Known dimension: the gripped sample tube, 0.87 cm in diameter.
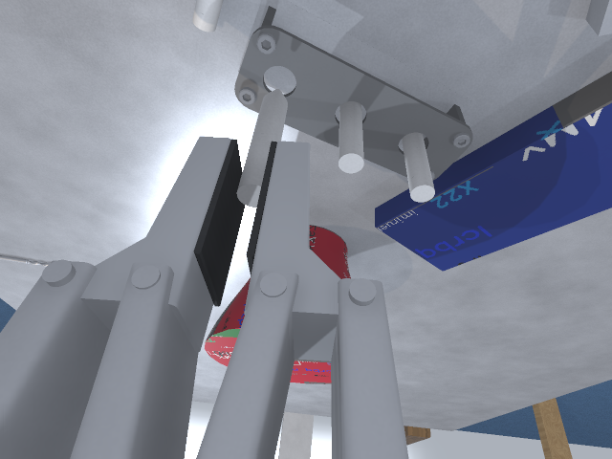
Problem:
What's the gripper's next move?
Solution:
It's lined up and straight, so push it straight in.
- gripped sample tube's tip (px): (277, 91)
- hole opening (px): (279, 82)
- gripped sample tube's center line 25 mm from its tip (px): (268, 134)
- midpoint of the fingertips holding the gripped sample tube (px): (258, 172)
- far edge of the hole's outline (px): (276, 96)
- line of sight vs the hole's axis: 30°
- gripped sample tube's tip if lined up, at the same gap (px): (277, 91)
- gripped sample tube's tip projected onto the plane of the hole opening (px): (280, 82)
